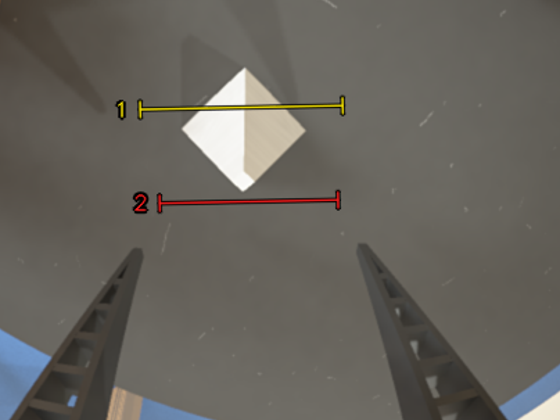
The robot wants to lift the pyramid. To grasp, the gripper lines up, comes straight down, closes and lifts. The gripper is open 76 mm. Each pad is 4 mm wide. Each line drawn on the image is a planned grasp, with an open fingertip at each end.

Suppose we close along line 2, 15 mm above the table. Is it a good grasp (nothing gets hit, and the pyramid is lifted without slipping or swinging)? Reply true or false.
false
